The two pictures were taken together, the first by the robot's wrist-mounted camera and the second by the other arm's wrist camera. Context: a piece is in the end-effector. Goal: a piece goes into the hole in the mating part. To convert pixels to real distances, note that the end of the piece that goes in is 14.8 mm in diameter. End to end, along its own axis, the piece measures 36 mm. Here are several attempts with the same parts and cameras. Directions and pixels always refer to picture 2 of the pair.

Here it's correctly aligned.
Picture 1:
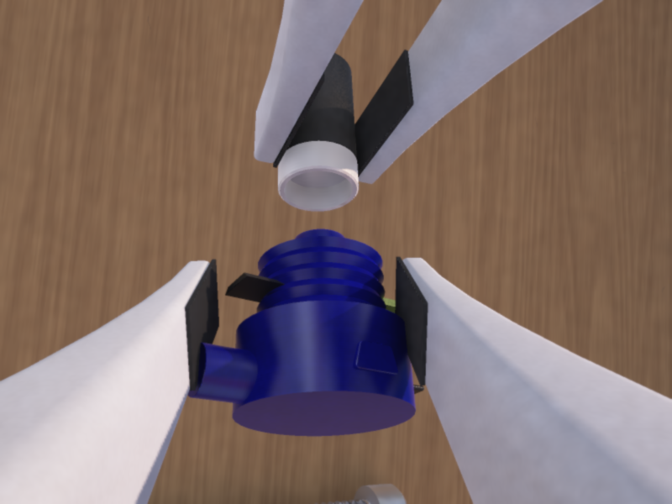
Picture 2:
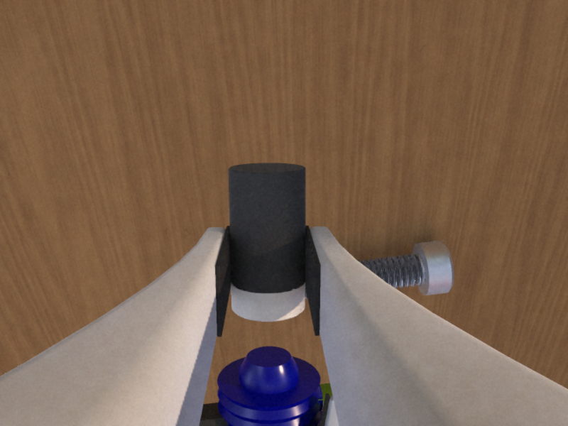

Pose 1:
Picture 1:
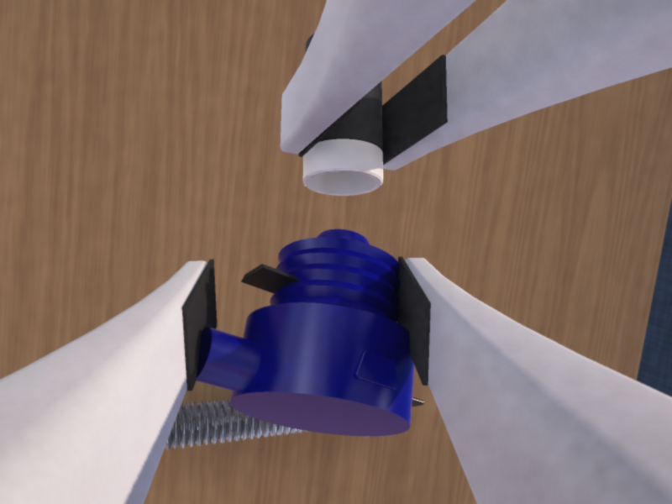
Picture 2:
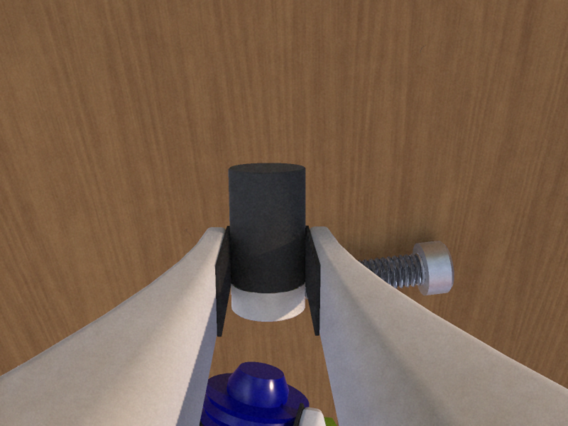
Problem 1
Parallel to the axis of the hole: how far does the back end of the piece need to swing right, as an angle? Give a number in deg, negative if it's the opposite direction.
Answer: 11
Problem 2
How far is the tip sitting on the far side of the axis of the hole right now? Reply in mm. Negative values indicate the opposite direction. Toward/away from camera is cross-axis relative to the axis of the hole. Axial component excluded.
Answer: -4.1
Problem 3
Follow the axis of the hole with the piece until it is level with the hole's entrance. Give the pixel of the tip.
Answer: (260, 314)

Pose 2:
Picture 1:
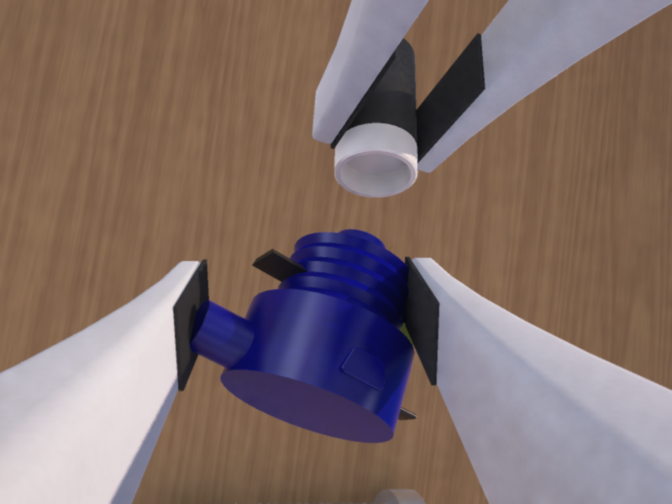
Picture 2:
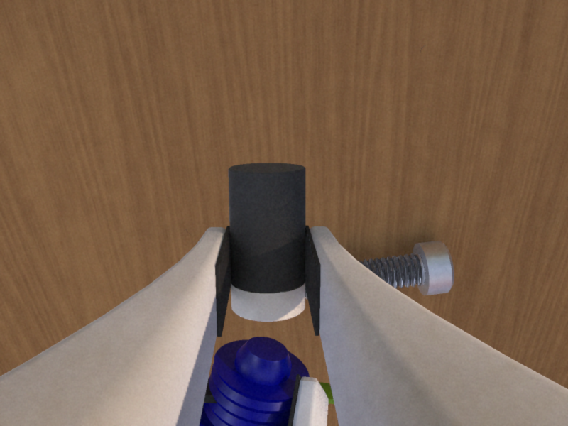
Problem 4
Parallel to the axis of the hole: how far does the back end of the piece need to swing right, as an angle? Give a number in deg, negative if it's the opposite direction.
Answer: 14
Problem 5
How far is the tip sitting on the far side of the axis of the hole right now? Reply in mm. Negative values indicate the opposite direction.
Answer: 6.1
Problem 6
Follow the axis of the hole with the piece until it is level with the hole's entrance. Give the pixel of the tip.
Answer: (266, 297)

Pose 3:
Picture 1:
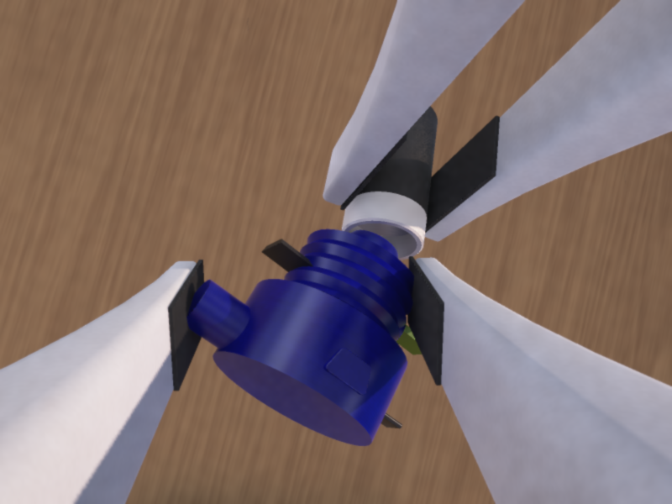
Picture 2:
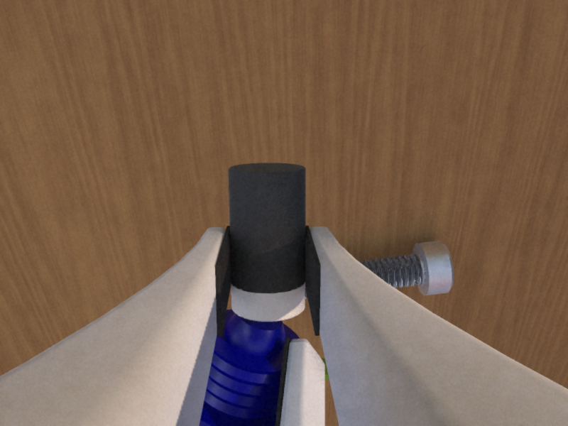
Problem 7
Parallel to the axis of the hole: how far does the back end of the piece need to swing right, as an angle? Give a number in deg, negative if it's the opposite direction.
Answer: 16
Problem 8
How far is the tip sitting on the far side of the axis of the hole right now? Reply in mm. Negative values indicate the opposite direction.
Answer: -0.9
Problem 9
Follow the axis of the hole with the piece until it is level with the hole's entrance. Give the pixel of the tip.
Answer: (260, 308)

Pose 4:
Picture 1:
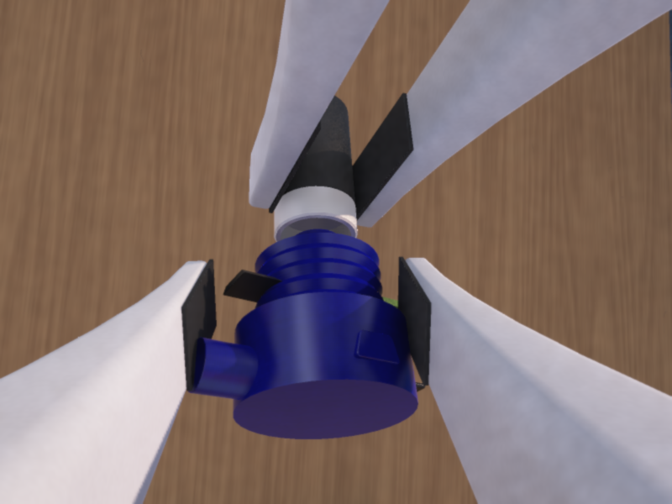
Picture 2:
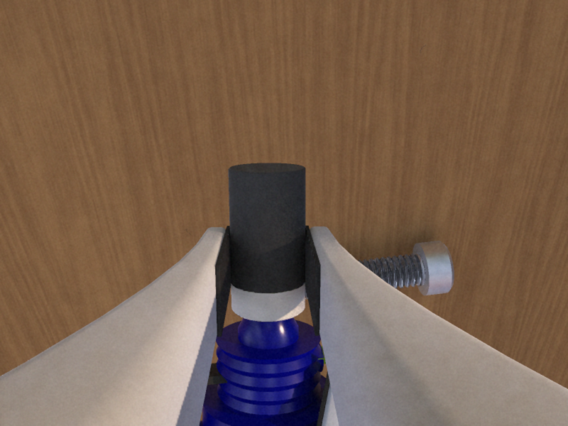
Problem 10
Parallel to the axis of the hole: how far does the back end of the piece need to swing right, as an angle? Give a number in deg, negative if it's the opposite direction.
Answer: 0
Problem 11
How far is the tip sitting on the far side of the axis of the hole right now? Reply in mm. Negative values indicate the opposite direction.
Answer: 0.0
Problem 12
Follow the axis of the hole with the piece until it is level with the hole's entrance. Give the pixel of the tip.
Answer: (268, 307)

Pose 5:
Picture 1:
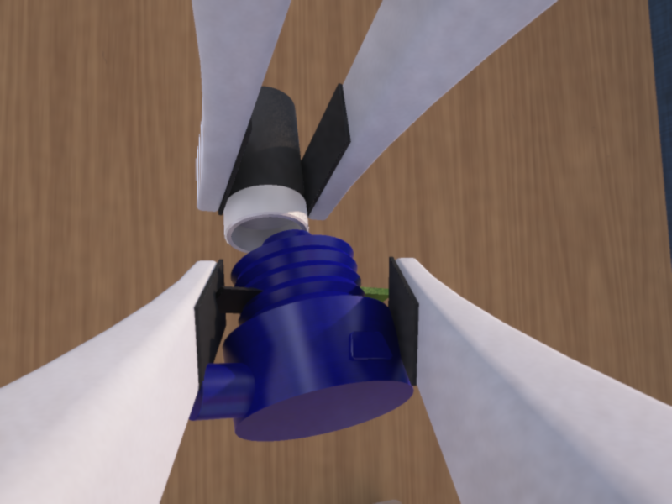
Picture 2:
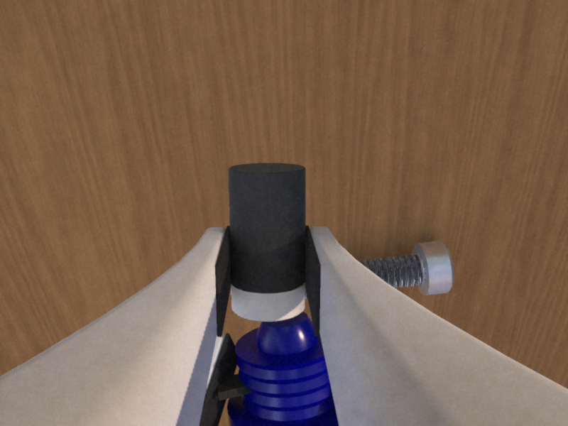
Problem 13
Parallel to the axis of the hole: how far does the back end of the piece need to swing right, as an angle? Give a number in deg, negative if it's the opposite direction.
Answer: -6
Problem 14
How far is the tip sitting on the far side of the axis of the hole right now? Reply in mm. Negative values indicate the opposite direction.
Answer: -1.2
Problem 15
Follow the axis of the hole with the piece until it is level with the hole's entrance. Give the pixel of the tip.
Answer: (284, 309)
